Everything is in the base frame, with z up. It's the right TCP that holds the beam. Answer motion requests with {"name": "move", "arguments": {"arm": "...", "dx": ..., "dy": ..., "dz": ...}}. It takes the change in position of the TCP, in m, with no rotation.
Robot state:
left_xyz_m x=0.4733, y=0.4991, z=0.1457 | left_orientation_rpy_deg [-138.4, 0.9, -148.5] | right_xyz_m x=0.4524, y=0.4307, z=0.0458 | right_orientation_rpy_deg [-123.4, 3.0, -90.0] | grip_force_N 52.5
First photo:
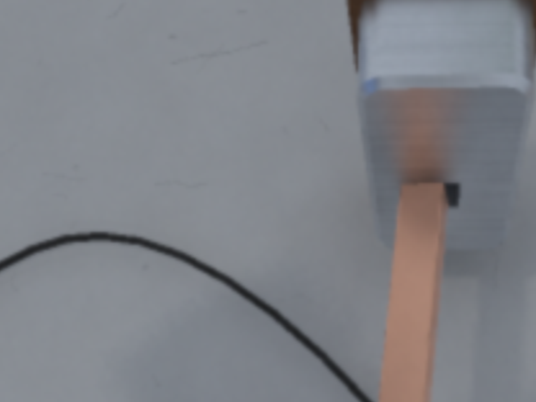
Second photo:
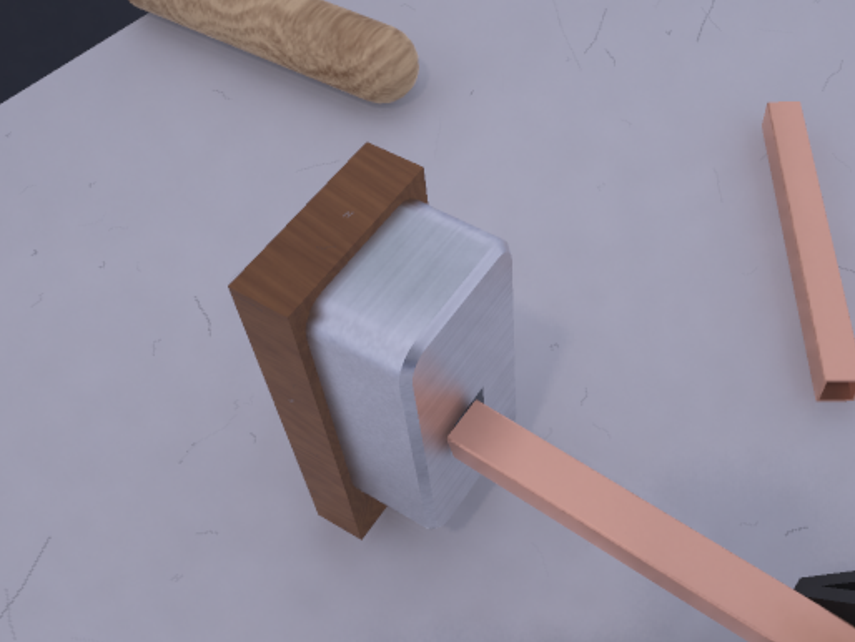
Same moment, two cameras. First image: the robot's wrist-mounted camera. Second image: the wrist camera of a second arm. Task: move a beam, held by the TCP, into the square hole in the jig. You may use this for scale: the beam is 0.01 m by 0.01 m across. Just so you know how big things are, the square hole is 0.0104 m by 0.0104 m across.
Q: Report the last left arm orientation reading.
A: [-138.4, 0.9, -148.5]
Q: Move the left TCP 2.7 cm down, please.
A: {"name": "move", "arguments": {"arm": "left", "dx": 0.0000, "dy": 0.0000, "dz": -0.0270}}
